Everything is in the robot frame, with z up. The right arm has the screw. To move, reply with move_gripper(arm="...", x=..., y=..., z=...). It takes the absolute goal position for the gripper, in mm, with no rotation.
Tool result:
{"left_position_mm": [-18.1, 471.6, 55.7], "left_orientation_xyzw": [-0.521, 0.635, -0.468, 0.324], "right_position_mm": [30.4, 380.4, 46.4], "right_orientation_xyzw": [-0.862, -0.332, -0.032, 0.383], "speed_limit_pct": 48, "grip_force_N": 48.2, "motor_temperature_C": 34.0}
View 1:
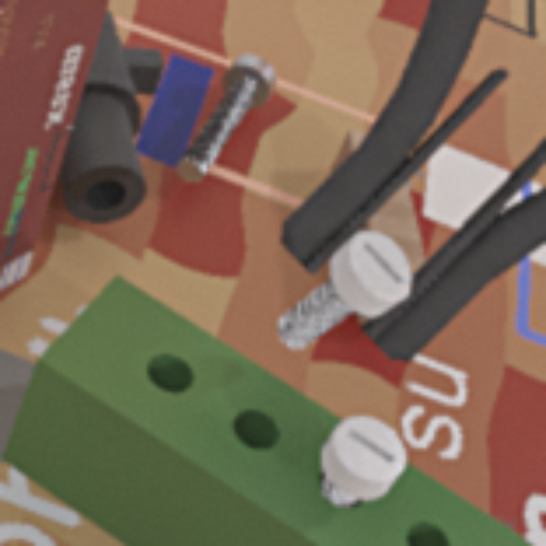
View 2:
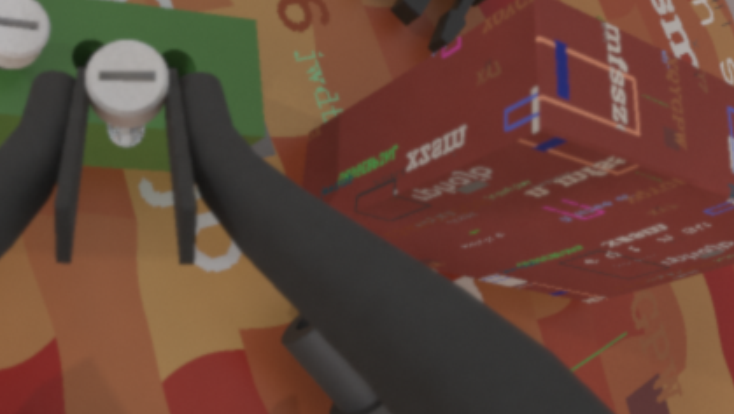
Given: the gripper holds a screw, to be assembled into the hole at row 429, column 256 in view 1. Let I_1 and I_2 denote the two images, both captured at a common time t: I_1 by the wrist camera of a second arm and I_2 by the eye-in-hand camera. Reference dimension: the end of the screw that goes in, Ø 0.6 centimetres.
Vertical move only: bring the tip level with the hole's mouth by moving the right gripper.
move_gripper(arm="right", x=30.4, y=380.4, z=39.6)
